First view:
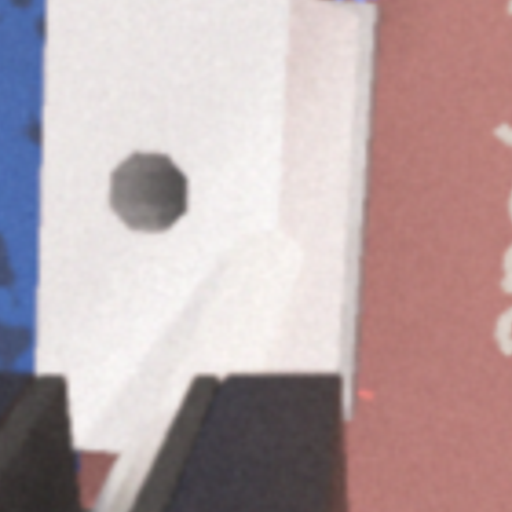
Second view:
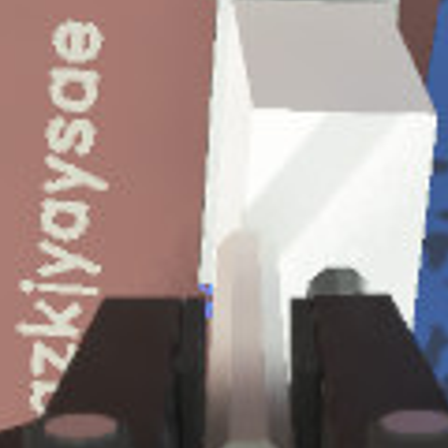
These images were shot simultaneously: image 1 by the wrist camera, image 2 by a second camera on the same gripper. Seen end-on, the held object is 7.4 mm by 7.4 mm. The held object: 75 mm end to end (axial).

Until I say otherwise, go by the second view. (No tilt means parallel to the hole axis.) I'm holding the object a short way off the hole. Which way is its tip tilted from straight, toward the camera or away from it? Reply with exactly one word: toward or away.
away

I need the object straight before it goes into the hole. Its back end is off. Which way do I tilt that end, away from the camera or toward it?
Away from the camera.

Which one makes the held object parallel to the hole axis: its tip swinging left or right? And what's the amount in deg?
1° left

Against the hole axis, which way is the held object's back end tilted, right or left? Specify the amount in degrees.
1° left

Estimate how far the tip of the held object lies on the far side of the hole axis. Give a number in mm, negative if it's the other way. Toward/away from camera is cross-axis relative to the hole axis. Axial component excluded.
-8.8
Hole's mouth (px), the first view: (148, 192)
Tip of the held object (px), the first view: (265, 268)
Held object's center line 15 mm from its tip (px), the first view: (243, 320)
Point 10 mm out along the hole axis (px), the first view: (117, 195)
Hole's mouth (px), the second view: (337, 293)
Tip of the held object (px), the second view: (246, 258)
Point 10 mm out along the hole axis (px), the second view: (346, 332)
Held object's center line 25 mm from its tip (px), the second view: (247, 314)
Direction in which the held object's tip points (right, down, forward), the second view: [0.00, 0.02, 1.00]
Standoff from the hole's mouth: 2.3 mm
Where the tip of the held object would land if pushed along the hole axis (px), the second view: (245, 249)
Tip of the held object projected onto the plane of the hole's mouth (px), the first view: (270, 266)

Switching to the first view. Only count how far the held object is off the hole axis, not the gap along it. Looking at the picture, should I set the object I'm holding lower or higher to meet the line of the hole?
higher

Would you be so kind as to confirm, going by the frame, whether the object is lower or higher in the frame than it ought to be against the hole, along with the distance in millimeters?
Lower, 6.9 mm

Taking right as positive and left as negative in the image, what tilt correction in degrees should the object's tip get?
4°

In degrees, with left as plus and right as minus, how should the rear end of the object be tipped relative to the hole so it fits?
+4°
